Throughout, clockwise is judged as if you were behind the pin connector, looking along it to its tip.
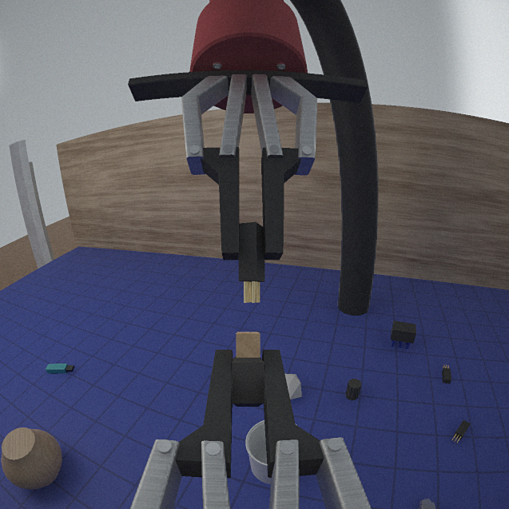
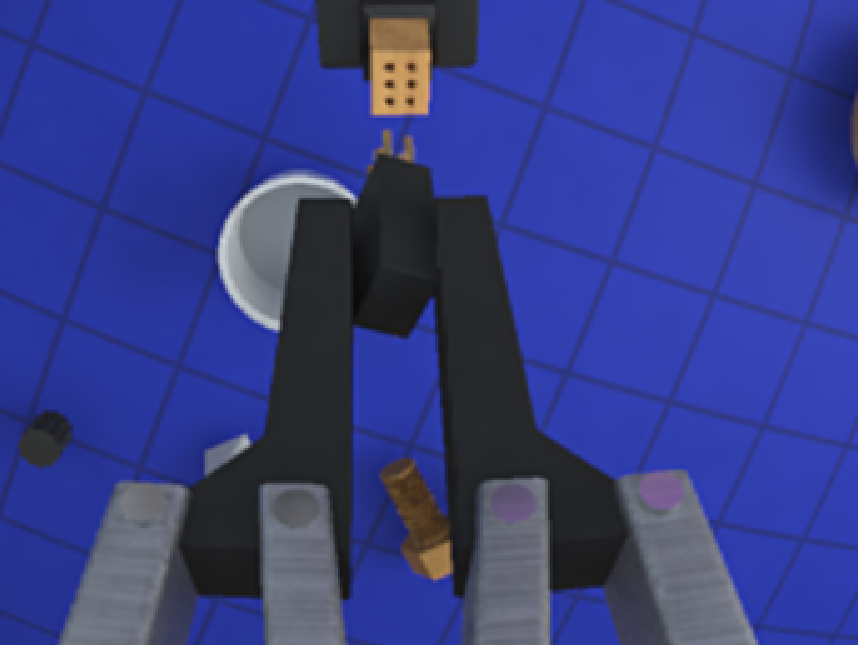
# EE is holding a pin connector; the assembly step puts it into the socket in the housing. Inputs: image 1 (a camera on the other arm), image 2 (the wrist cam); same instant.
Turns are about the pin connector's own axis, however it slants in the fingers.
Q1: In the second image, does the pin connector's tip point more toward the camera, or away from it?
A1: away
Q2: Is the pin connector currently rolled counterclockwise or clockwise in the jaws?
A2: clockwise
